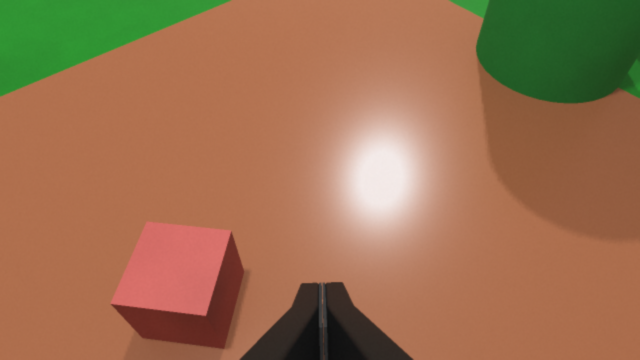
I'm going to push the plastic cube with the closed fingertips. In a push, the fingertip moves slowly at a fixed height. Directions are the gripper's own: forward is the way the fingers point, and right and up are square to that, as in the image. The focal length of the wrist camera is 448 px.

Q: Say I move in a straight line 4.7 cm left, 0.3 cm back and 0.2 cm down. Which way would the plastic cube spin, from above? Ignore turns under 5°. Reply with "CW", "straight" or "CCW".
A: CW

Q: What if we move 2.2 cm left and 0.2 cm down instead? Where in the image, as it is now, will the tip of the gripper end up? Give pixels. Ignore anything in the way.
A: [254, 316]
